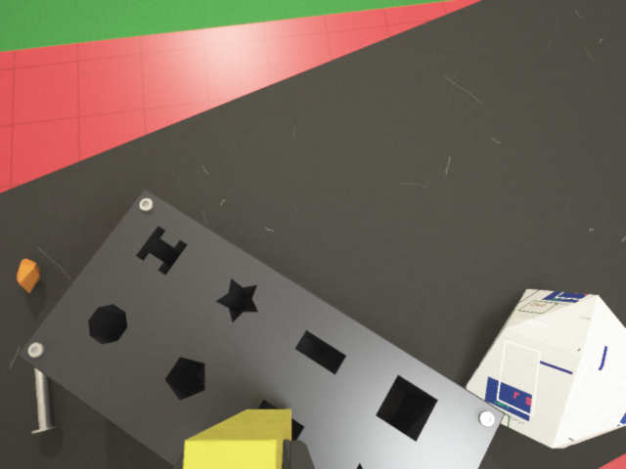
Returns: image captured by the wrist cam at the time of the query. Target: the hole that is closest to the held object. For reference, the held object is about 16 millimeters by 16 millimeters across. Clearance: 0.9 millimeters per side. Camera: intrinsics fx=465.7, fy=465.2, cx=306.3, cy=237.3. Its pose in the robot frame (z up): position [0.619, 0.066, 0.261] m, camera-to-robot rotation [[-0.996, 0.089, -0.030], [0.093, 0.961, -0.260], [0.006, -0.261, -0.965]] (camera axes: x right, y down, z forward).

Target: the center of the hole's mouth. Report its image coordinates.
[270, 435]
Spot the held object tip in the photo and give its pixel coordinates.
[269, 433]
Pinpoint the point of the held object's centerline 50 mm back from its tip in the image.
[253, 455]
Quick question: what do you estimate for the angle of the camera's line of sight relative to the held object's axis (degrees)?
7°
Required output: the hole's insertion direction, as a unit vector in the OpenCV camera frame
[-0.01, 0.26, 0.97]
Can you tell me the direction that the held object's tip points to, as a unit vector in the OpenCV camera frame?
[0.00, 0.29, 0.96]
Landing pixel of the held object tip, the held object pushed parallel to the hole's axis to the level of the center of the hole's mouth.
[269, 432]
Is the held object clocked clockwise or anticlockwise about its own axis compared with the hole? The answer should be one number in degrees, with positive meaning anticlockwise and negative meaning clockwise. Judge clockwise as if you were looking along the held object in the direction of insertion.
+32
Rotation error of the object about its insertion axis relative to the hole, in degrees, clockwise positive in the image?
-32
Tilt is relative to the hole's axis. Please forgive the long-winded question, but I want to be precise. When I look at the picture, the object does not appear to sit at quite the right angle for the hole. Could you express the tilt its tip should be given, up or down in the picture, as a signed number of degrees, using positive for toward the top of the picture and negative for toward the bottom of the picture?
+2°
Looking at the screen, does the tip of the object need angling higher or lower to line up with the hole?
Higher
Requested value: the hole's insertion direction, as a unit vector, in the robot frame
[0.00, 0.00, -1.00]
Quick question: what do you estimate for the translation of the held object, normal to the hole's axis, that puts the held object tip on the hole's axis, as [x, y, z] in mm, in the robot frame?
[-0.3, 0.9, 0.0]
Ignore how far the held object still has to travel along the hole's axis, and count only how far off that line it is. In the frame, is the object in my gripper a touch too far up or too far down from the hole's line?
up
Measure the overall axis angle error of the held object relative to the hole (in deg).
2°
